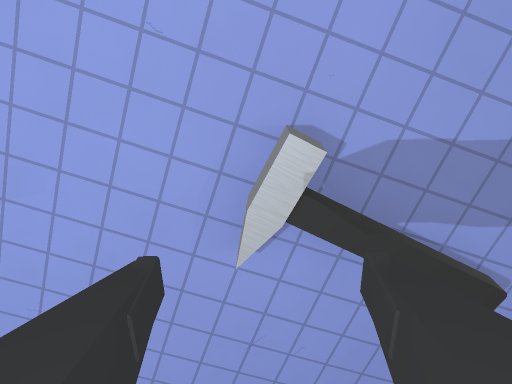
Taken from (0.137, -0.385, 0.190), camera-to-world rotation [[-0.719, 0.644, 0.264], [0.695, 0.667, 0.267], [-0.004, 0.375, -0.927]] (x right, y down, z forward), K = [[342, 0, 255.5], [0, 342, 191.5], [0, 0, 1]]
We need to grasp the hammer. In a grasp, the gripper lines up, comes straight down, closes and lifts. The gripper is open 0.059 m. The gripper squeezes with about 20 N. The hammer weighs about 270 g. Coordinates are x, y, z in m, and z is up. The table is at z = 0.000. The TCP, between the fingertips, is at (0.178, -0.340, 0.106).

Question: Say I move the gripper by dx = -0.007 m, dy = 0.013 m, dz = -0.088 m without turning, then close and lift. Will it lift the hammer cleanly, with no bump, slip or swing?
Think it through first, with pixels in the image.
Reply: Open fingertips: (231, 184) and (341, 182)
Their height above the table: 0.017 m
Way in: clear.
The fingers overlap it by 0.004 m from their tips.
Width at the pads: 0.031 m
Once gripped, the pads press on it head-on.
Weight: about 270 g
Center of mass: (289, 197), 0.012 m horizontally from the middle of where it's gripped
The pads can hold that.
Answer: Yes.
